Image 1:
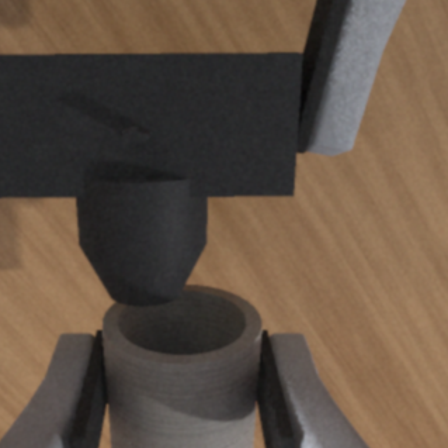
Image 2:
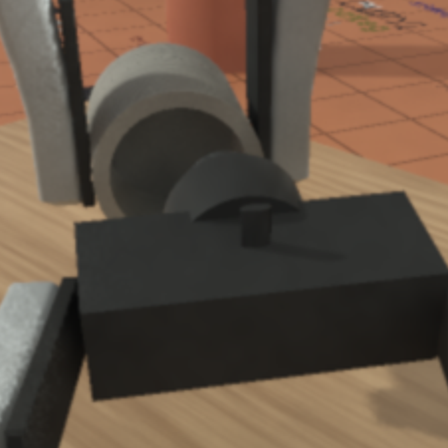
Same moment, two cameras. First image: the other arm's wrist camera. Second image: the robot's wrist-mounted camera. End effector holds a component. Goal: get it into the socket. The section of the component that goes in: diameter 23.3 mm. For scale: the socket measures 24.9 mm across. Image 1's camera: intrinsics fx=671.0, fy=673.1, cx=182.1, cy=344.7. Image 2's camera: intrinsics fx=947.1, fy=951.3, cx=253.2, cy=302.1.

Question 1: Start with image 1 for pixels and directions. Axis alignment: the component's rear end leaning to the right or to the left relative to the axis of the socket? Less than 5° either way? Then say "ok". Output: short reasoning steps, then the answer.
Tip at (144, 294)
30 mm back along its center line: (139, 127)
If it were straight, that would be at (139, 131)
The difference has a component of 0.3 px to the left
At about 5.97 px/mm, that's 0.3 / 5.97 = 0.1 mm
Its rear end leans asin(0.1 / 30) = 0° that way
Answer: ok
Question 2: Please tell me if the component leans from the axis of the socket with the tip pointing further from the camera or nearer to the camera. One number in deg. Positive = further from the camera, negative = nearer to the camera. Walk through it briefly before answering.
If it were straight, the component would be seen about 62° from end-on
It's seen about 71° from end-on
Its rear end leans 71 - 62 = 9° further from the camera, so its tip points nearer to the camera
Answer: -9
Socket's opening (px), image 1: (182, 320)
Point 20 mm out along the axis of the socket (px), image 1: (182, 221)
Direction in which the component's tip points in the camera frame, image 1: [0.01, 0.92, 0.40]
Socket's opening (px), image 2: (179, 175)
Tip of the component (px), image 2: (223, 184)
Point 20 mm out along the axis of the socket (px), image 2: (193, 223)
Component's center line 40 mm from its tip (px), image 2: (268, 331)
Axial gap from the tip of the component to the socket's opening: 5.6 mm
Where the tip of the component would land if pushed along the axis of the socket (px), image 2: (218, 171)
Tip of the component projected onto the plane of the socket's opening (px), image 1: (145, 320)
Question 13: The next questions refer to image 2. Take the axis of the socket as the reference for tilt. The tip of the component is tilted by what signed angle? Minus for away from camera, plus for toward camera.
+8°
